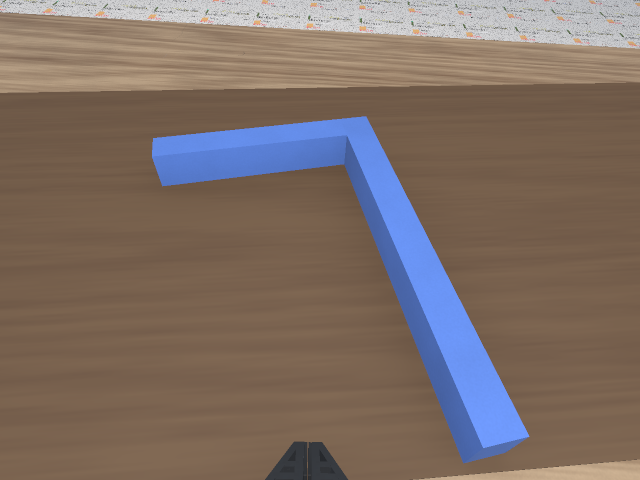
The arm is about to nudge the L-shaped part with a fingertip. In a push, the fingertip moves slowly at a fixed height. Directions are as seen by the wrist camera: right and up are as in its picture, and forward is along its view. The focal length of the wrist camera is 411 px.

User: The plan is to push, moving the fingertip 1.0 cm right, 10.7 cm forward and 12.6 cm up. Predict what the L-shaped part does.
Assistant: It slides along with almost no turn.
